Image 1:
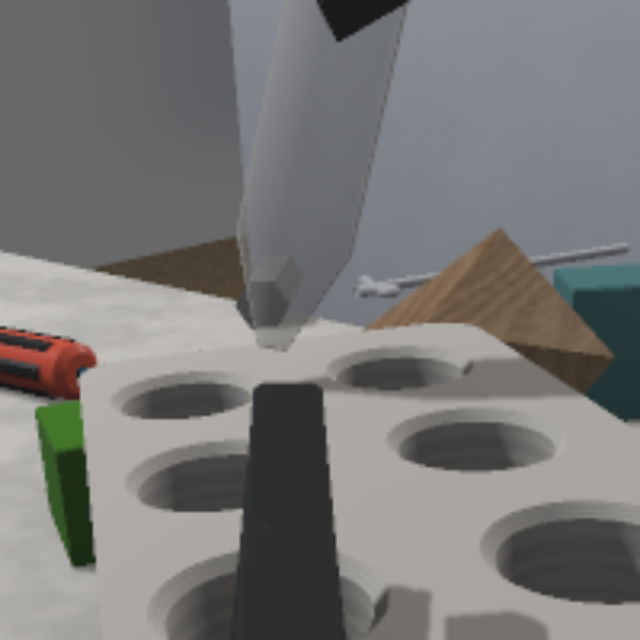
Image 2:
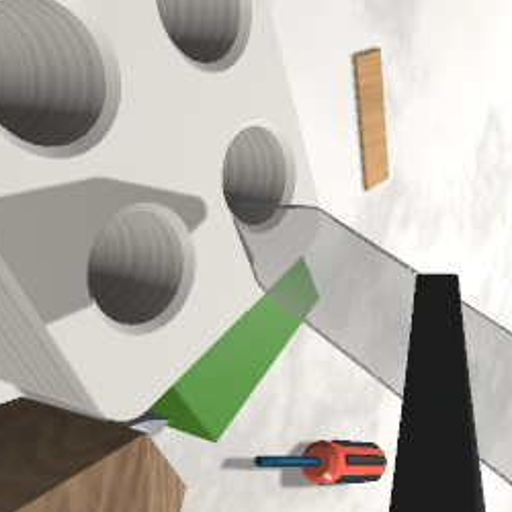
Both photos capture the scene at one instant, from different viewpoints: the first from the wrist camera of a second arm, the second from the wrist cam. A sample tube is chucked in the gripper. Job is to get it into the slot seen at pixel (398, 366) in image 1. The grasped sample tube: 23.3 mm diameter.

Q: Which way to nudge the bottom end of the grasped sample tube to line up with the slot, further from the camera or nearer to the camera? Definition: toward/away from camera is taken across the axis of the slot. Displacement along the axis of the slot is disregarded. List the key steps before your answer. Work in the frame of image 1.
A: Image 1: tip at (271, 348), slot at (398, 366)
Image 2: tip at (242, 213), slot at (146, 269)
Let g be the gap along the axis, d the offset away from image 1's camera, and s the offset to the right in image 1
s ≈ -25.5 mm
In image 1 it looks 4.7 mm out along the axis: 0.96 g + 0.29 d + 0.02 s = 4.7
In image 2 it looks -18.8 mm across the axis (down is positive): 0.85 d + 0.53 s = -18.8
Solving: g = 7.3 mm, d = -6.2 mm
So: further
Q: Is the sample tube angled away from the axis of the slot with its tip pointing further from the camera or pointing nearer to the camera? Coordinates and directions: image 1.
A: nearer
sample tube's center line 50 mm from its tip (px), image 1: (326, 97)
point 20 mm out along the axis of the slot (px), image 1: (395, 271)
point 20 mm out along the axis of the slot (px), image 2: (214, 285)
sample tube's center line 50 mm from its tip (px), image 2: (381, 313)
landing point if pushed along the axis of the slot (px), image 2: (219, 209)
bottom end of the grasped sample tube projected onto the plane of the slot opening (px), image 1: (274, 383)
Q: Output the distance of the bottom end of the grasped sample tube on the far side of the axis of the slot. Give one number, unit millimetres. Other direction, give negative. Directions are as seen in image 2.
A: 19.8
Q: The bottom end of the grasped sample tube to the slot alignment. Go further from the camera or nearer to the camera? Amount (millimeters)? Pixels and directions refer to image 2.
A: nearer, 19.8 mm
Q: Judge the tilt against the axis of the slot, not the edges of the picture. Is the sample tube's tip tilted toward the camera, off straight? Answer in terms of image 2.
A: No.
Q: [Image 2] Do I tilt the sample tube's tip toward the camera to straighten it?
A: Yes.
